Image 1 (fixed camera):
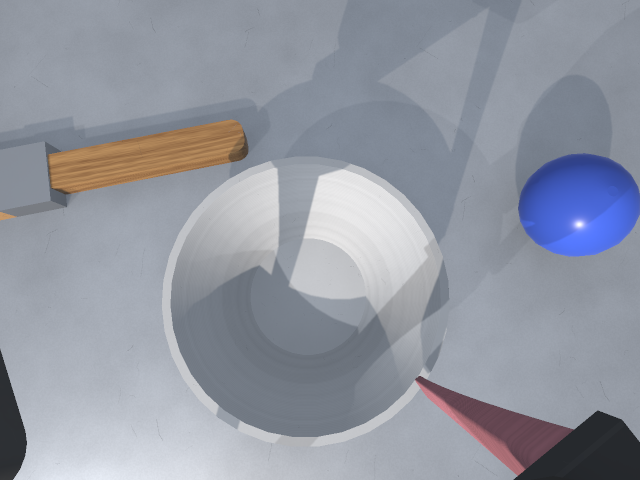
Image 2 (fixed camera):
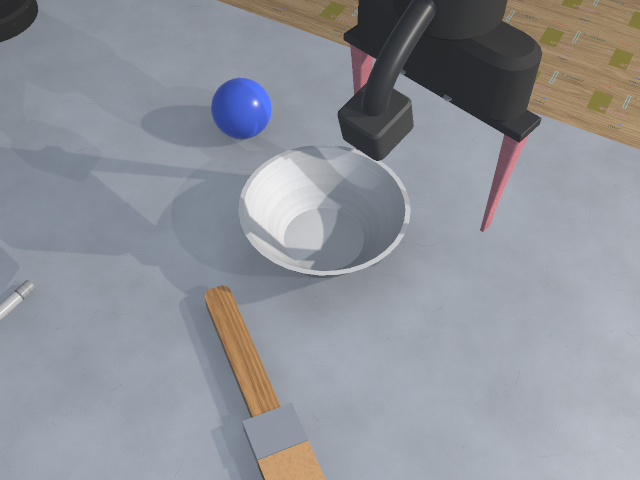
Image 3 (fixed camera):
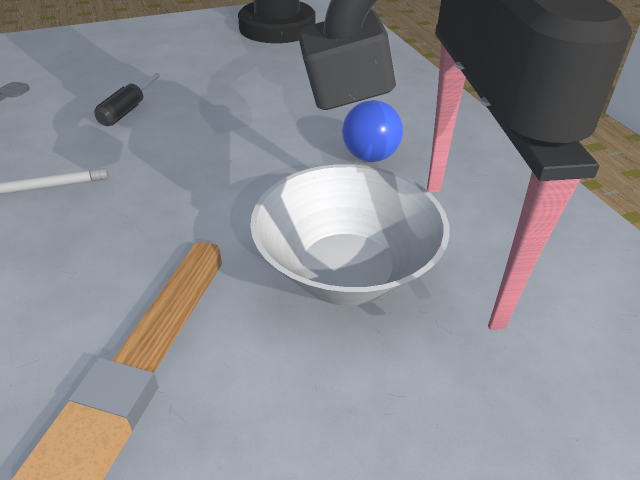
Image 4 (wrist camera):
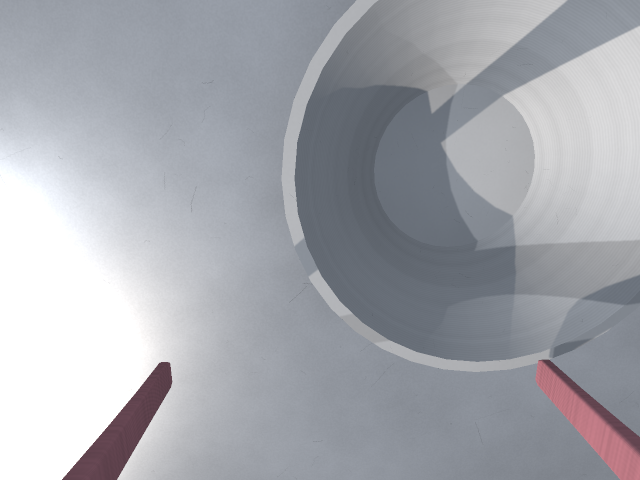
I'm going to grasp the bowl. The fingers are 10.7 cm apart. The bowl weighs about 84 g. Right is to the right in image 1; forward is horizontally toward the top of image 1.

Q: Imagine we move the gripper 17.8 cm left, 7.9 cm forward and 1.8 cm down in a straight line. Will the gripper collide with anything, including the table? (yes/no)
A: yes
